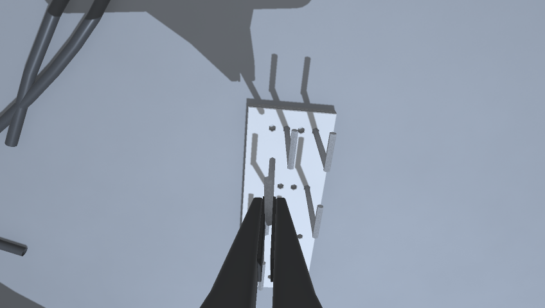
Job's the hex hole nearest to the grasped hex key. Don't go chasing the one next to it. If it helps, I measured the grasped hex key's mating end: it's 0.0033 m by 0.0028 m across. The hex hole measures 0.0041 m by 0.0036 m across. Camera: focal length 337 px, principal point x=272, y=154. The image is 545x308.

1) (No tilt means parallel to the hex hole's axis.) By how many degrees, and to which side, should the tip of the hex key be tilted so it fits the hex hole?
2° to the left
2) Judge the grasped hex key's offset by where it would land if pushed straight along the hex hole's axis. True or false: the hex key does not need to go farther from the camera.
True
